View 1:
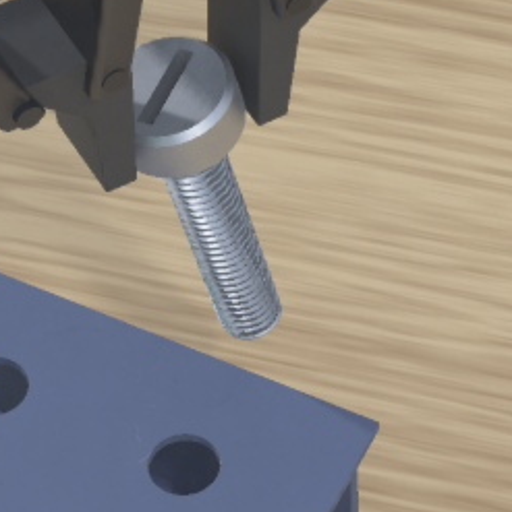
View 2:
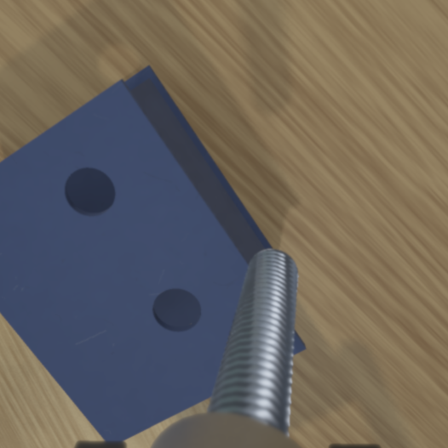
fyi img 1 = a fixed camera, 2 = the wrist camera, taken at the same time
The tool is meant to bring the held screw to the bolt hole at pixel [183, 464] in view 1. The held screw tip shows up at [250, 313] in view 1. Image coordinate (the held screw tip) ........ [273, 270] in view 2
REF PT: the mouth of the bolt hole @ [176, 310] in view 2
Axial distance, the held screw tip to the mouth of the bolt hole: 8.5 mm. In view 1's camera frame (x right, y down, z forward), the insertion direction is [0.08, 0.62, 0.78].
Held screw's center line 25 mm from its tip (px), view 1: [222, 239]
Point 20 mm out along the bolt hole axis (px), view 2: [168, 360]
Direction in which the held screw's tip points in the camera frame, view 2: [0.24, -0.21, 0.95]
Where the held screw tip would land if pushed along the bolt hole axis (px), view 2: [270, 254]
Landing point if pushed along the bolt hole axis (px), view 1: [252, 340]
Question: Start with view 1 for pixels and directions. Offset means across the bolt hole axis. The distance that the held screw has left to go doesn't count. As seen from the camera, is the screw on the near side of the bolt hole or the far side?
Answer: far
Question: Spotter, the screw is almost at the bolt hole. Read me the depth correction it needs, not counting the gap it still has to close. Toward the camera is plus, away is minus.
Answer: +26.2 mm
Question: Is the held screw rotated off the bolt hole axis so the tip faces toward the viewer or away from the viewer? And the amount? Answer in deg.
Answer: 2 degrees away
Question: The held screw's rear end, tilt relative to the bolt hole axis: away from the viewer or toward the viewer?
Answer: Toward
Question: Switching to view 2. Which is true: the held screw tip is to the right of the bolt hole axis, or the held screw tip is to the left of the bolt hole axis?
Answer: Right
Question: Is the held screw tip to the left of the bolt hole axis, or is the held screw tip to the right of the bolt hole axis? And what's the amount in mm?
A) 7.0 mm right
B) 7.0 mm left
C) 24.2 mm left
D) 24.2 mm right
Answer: D
